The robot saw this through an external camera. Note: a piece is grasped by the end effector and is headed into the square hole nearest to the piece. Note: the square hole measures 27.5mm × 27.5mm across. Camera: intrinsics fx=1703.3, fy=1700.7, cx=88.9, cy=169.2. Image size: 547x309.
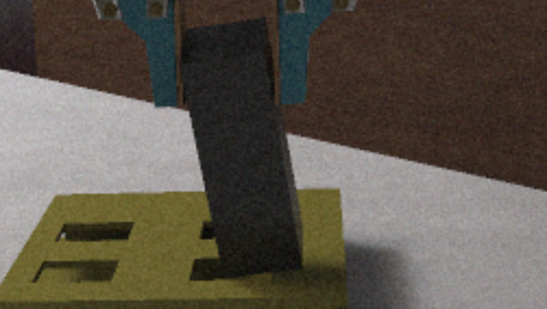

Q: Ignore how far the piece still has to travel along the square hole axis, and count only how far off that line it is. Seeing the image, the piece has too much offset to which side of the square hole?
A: The right
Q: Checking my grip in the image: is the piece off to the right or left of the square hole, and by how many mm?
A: Right, 11.2 mm
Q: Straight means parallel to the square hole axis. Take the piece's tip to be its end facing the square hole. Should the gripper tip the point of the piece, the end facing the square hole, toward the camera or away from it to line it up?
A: Toward the camera
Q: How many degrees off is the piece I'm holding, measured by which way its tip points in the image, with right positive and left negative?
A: 8°
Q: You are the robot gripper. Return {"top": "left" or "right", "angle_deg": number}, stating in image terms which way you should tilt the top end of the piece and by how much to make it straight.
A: {"top": "right", "angle_deg": 8}
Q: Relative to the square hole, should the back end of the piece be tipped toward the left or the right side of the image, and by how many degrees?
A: Toward the right side, 8 degrees
